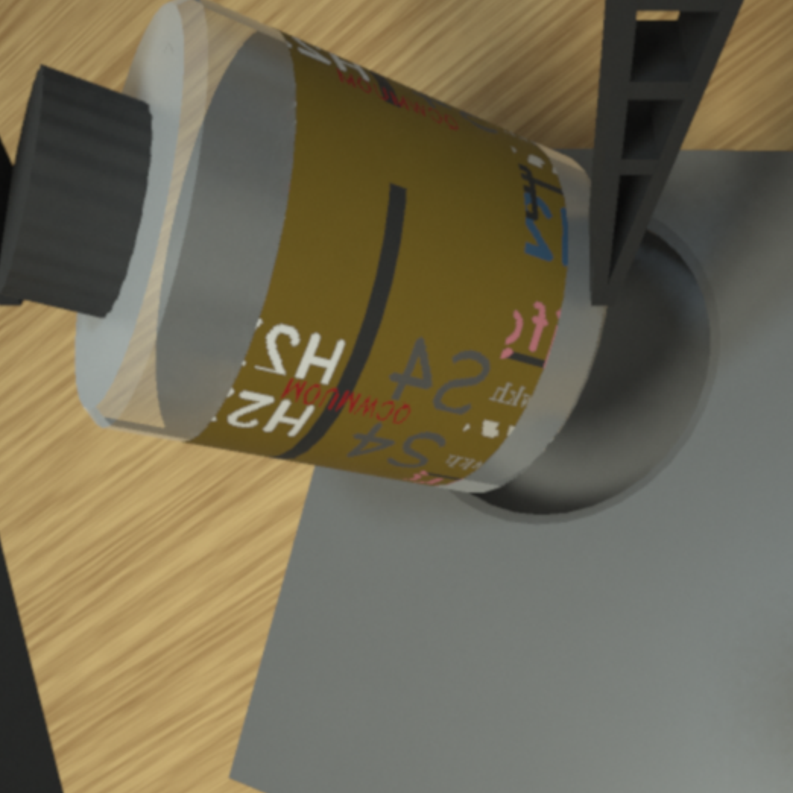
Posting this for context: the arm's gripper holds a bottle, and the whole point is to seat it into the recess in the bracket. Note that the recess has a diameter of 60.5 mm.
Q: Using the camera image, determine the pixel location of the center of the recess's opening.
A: [550, 357]
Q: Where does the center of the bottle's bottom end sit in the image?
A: [506, 326]
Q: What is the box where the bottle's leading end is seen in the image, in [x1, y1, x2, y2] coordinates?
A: [427, 168, 608, 481]
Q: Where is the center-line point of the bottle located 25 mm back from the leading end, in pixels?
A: [369, 285]
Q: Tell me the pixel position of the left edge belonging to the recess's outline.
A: [413, 380]
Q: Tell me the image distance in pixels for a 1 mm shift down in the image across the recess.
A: 5.0
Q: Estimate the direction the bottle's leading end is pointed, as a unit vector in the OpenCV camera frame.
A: [0.82, 0.14, 0.56]
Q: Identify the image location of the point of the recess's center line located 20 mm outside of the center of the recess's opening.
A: [506, 319]
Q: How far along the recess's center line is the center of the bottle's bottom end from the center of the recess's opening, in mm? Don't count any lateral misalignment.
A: 25.6 mm
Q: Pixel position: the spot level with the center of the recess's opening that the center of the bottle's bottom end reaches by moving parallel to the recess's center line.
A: [563, 376]
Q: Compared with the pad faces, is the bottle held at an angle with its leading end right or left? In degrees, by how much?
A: 55° right
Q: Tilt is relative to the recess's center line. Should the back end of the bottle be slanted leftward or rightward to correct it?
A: It should be slanted rightward.
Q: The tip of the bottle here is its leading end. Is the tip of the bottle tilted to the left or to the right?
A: The tip is tilted to the right.
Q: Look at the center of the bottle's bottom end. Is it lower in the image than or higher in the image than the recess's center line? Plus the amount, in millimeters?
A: 4.0 mm lower
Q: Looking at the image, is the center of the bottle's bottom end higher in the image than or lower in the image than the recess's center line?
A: Lower
